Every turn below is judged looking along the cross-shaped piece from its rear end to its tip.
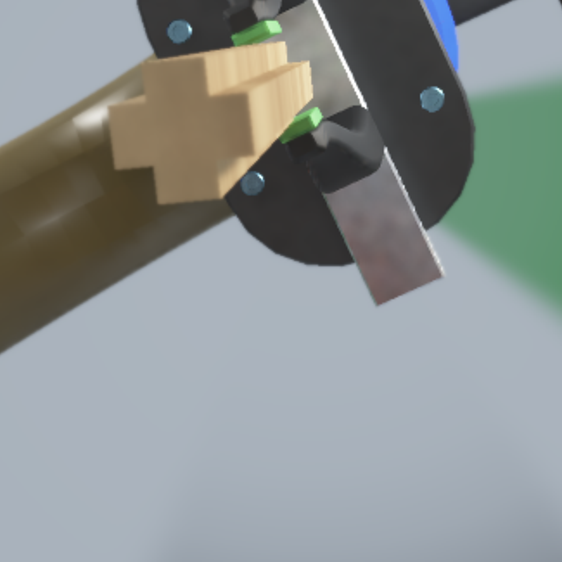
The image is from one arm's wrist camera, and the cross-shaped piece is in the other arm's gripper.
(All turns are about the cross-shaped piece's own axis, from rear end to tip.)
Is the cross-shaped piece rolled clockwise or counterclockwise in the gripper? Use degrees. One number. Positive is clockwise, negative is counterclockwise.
-20
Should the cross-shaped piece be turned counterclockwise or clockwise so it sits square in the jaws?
clockwise
